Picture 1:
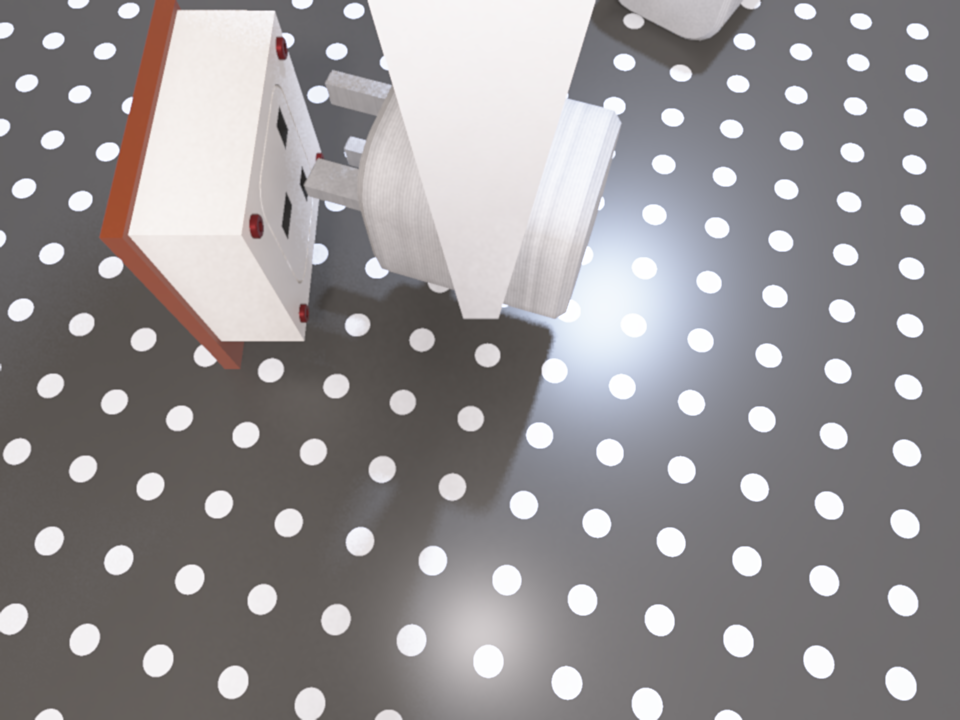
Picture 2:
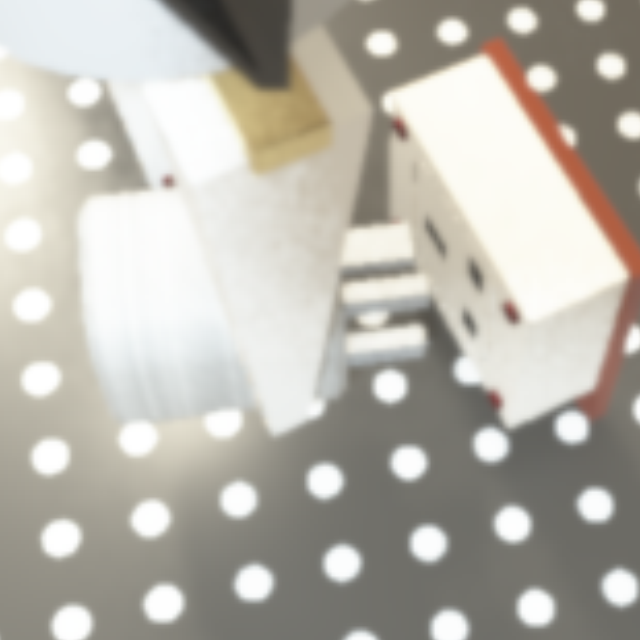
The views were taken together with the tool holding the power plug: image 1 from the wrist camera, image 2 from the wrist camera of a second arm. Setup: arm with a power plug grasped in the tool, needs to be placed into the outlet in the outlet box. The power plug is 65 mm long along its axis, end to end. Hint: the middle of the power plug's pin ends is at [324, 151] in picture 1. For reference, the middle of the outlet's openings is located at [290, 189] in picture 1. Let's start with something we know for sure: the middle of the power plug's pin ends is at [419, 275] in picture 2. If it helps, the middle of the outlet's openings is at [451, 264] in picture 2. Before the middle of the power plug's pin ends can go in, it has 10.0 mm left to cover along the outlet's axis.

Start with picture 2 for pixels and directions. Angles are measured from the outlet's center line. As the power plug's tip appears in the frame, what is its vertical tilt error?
Tip tilted down
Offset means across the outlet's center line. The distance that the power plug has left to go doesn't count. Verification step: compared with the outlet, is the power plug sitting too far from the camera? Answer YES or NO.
NO
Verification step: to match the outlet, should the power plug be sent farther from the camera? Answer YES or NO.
YES
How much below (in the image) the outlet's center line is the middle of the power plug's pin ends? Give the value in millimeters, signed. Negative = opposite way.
-0.7
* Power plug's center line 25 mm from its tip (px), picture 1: [424, 178]
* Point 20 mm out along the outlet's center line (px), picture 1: [371, 189]
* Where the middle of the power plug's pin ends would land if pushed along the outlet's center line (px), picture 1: [281, 151]
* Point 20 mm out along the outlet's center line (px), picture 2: [367, 301]
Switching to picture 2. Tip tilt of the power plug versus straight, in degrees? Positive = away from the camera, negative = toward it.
-8°
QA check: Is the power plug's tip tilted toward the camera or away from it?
The tip is tilted 8° toward the camera.
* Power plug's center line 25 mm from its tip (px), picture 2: [298, 290]
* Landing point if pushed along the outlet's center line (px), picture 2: [462, 256]
